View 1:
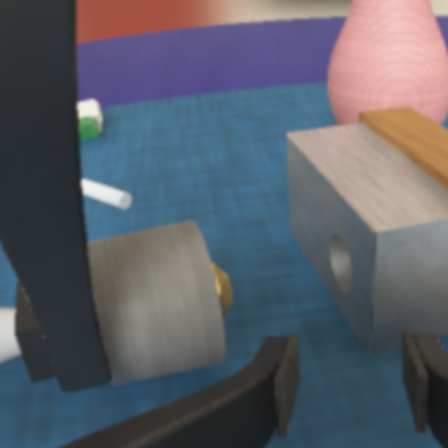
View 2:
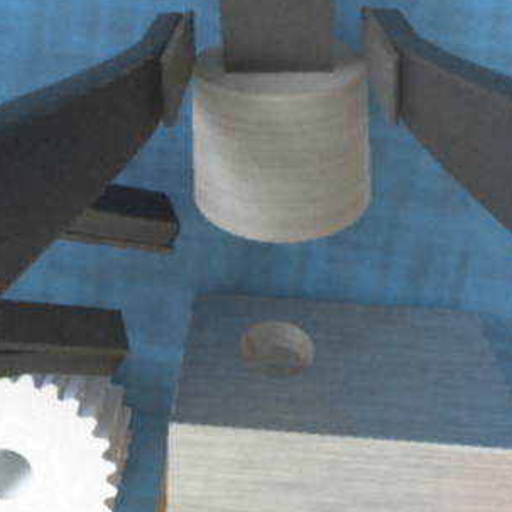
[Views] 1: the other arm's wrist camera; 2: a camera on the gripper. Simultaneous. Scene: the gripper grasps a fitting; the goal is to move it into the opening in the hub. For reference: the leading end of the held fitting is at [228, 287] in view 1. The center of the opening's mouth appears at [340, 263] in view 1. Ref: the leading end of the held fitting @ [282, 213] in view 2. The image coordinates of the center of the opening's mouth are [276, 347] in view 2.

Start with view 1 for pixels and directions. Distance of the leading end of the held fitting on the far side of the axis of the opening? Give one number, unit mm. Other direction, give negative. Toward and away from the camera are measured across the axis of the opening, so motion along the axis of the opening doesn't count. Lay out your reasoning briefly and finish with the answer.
View 1: leading end at [228, 287], opening at [340, 263]
View 2: leading end at [282, 213], opening at [276, 347]
Let g be the gap along the axis, d the offset away from view 1's camera, and s the offset downward in view 1
s ≈ 0.1 mm
In view 1 it looks 27.1 mm out along the axis: 0.95 g + 0.31 d = 27.1
In view 2 it looks 0.0 mm across the axis (right is positive): 0.79 d - 0.61 s = 0.0
Solving: g = 28.5 mm, d = 0.1 mm
Answer: 0.1

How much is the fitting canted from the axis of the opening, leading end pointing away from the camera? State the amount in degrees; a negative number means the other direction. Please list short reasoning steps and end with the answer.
If it were straight, the fitting would be seen about 83° from end-on
It's seen about 79° from end-on
Its rear end leans 83 - 79 = 4° toward the camera, so its leading end points away from the camera
Answer: 4
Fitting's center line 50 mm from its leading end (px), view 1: [20, 330]
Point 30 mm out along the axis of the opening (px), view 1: [222, 288]
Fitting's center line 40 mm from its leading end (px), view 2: [277, 17]
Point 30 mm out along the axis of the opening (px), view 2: [282, 206]
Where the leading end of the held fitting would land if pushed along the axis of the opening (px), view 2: [276, 347]
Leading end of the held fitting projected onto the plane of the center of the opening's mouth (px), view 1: [341, 263]

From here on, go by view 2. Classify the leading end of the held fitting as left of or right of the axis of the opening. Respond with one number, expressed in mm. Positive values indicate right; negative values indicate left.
0.0

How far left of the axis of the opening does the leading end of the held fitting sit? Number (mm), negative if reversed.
0.0
